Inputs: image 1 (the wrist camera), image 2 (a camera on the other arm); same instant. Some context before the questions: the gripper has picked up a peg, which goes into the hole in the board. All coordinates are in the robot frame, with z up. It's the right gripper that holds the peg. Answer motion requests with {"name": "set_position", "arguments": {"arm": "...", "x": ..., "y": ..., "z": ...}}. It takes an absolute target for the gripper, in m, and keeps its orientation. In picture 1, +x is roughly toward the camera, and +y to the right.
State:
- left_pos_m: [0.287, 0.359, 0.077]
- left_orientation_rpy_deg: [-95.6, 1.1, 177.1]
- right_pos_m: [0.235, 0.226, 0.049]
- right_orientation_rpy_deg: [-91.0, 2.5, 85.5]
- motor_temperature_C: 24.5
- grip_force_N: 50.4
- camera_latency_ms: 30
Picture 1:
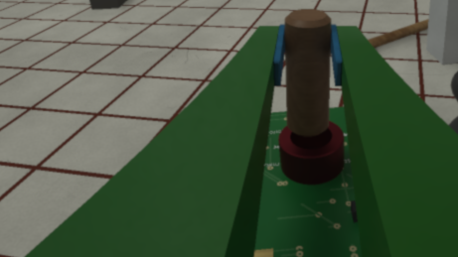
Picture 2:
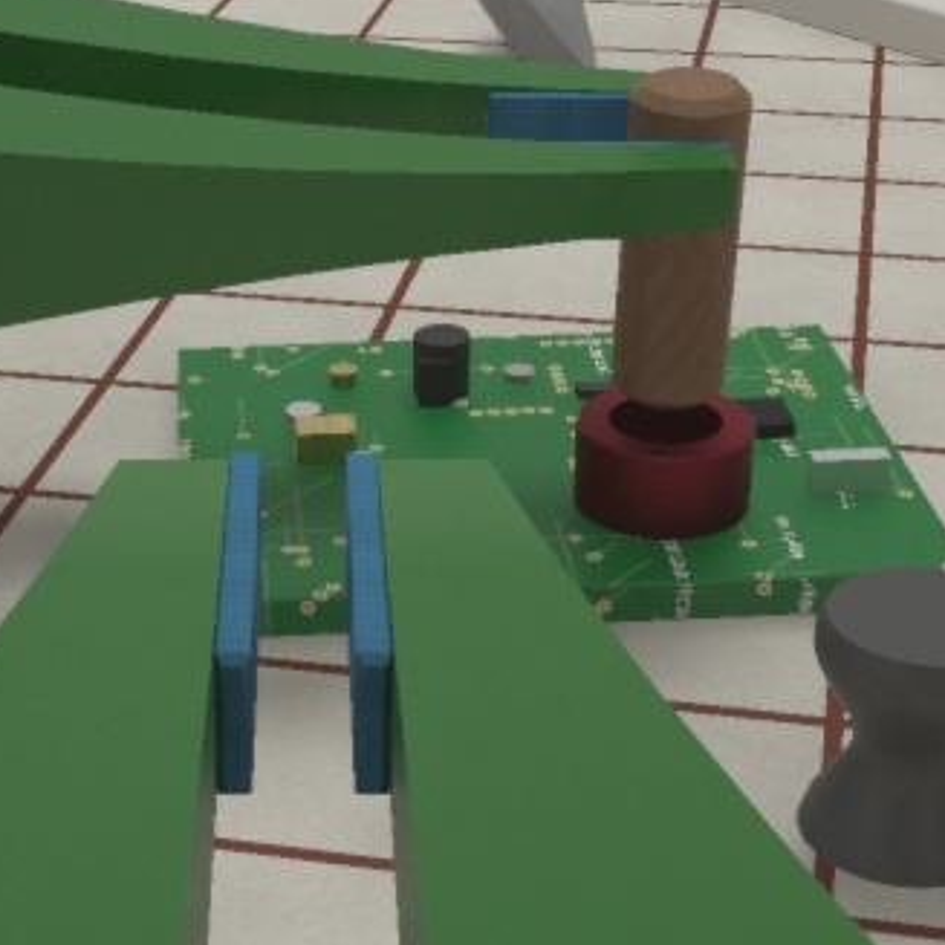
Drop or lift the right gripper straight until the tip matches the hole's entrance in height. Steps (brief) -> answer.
Now at [0.235, 0.226, 0.049]
Move by [0.000, 0.000, -0.004]
x: 0.235 + 0.000 = 0.235
y: 0.226 + 0.000 = 0.226
z: 0.049 - 0.004 = 0.045
Final answer: {"name": "set_position", "arguments": {"arm": "right", "x": 0.235, "y": 0.226, "z": 0.045}}
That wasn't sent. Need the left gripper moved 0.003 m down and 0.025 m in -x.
{"name": "set_position", "arguments": {"arm": "left", "x": 0.262, "y": 0.359, "z": 0.074}}
